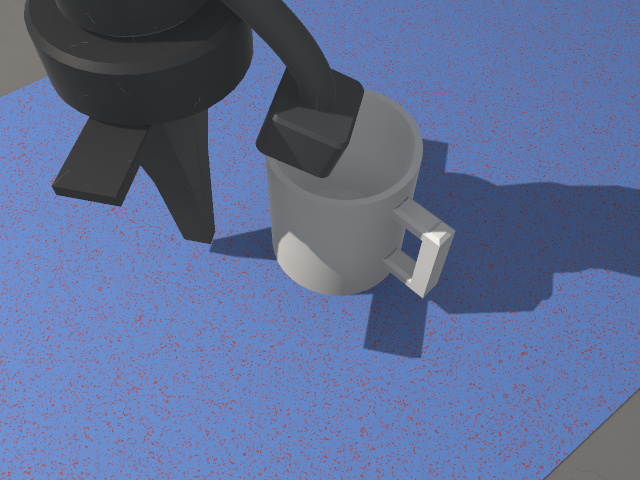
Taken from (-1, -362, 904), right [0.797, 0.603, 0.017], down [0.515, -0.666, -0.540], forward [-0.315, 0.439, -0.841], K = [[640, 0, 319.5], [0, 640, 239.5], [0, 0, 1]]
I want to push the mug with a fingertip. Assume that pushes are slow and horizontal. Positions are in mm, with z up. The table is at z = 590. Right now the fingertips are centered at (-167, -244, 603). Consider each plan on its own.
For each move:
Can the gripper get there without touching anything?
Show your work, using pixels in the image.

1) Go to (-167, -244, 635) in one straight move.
Path of the gripper's tip: (200, 237) to (191, 204)
Height above the table: 13 mm to 45 mm
Nothing is in the way.
Answer: Yes

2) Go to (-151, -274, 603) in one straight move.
Path of the gripper's tip: (200, 237) to (184, 289)
Height above the table: 13 mm to 13 mm
Nothing is in the way.
Answer: Yes
